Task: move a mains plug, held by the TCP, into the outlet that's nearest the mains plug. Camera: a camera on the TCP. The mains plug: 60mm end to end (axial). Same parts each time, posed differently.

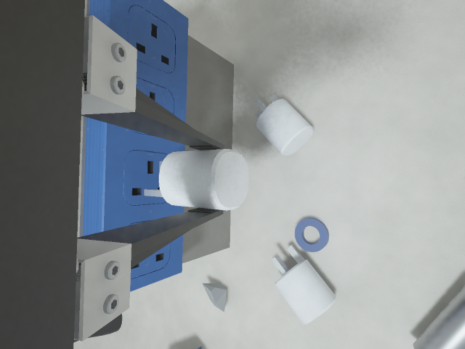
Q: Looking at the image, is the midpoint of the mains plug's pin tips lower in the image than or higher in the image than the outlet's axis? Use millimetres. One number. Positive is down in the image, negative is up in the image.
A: 0.0
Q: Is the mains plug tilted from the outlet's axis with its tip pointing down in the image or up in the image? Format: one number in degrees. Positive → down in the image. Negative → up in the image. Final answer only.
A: 0
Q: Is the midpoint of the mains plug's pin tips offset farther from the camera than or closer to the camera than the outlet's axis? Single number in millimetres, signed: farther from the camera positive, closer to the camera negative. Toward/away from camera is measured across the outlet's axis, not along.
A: 0.0
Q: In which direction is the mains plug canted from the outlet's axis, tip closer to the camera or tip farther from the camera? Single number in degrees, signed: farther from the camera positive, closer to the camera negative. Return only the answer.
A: 0

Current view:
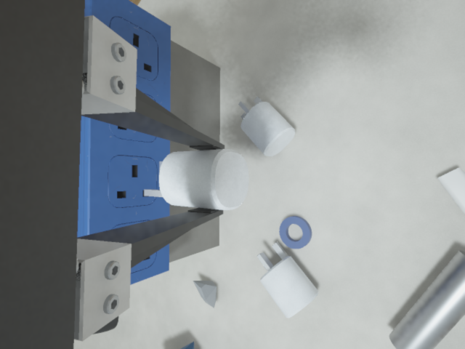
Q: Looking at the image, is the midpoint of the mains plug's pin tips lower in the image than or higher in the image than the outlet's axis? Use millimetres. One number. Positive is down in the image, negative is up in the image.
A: -2.4
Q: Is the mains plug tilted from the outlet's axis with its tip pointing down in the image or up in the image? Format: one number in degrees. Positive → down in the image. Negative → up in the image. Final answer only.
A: 0
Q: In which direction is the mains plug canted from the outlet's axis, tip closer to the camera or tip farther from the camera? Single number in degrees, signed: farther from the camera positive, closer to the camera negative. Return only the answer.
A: 0

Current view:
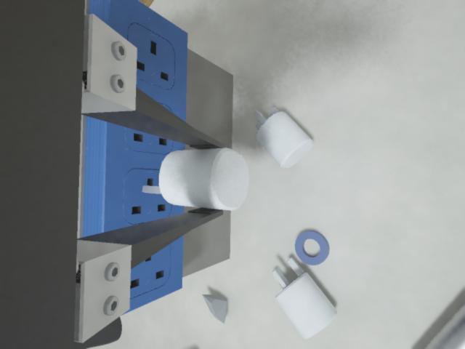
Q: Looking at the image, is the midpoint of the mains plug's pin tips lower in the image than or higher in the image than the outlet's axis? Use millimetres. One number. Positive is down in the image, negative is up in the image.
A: -12.4
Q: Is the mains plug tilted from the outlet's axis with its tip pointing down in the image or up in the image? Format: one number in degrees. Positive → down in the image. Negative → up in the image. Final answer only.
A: 0
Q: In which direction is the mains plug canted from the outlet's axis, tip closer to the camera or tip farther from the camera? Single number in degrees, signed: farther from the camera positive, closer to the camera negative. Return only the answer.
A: 0

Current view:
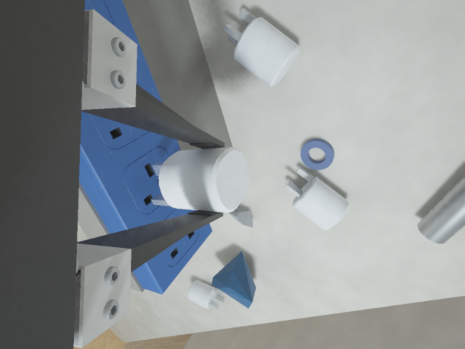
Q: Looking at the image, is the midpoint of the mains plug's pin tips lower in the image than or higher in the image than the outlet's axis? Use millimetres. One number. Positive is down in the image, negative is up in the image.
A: -0.5
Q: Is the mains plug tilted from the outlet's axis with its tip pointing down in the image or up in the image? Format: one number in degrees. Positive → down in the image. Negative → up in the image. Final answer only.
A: 0
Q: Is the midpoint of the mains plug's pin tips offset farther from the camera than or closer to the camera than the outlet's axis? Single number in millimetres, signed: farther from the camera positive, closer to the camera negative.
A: -0.1
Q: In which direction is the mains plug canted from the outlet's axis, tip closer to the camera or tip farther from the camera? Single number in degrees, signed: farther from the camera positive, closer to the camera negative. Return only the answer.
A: 0

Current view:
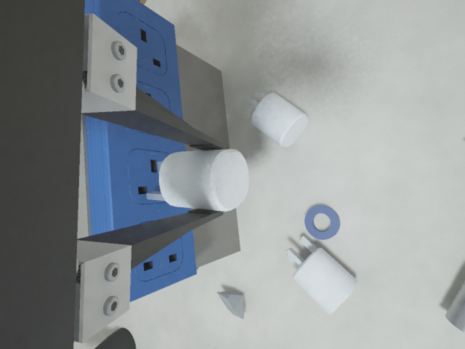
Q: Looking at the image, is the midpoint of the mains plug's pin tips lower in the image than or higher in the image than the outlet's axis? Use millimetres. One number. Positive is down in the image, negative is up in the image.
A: 1.9
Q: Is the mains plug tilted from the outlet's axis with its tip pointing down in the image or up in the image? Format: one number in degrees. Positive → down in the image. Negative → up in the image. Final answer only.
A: -9
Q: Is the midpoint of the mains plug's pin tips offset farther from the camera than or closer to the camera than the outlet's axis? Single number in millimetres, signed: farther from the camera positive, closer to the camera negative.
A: -0.6
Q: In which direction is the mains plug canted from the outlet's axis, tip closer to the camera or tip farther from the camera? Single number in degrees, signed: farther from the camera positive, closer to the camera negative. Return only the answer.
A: 2
